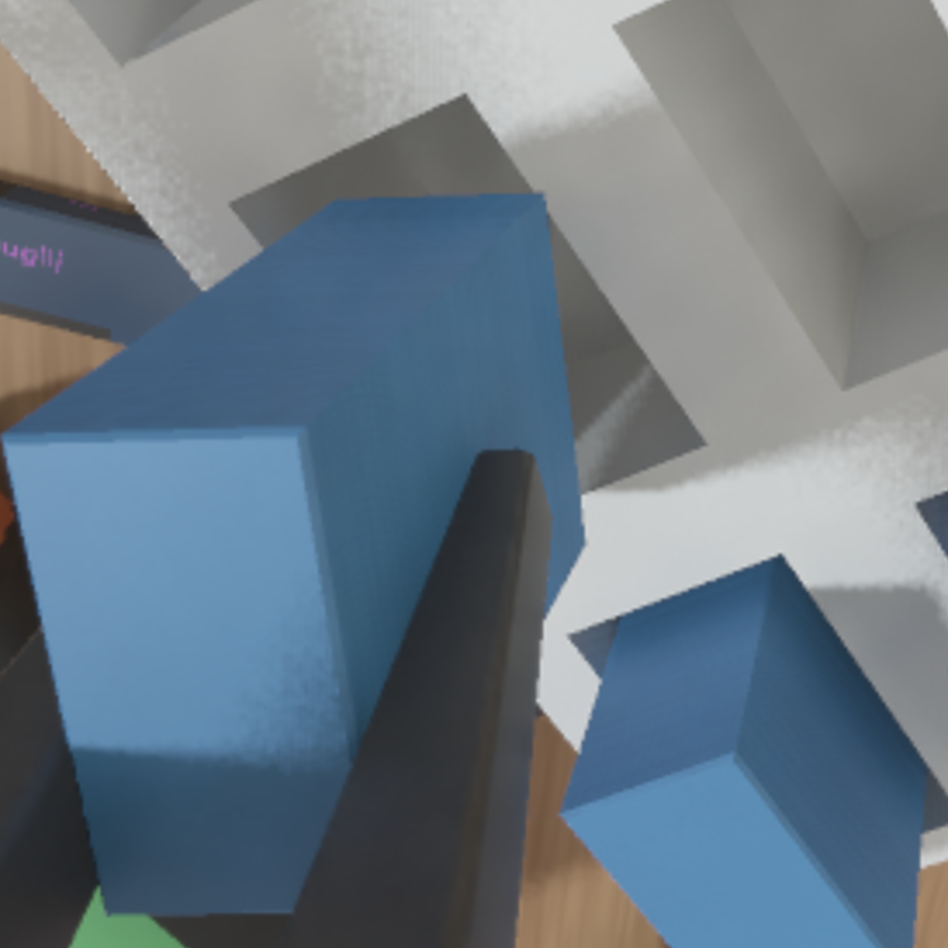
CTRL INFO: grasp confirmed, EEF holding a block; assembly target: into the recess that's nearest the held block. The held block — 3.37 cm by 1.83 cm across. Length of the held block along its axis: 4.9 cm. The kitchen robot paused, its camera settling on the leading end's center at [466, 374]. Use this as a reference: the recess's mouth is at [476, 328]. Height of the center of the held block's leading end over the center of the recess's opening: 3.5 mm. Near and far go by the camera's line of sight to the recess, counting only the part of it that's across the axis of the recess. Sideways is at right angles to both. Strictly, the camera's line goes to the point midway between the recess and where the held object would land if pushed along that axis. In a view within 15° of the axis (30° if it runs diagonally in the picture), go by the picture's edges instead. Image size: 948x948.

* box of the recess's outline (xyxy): [227, 92, 707, 533]
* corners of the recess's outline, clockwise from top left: [227, 203], [465, 92], [707, 445], [486, 533]
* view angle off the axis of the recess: 37°
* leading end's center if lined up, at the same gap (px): [465, 350]
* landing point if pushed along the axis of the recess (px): [477, 352]
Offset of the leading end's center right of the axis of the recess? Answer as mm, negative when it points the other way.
1.1
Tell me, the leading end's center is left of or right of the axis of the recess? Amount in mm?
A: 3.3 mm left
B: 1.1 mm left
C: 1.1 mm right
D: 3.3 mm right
C
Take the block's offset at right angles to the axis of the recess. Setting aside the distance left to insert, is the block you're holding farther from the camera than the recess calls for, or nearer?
Farther
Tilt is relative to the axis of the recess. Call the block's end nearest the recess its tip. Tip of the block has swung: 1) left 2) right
2
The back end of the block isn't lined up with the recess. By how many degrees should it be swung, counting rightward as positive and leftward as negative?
+6°
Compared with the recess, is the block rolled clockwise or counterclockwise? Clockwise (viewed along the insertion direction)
clockwise
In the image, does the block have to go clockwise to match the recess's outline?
No.
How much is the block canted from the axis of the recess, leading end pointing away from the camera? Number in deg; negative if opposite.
10
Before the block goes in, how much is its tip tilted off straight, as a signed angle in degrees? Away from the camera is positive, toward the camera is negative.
+10°
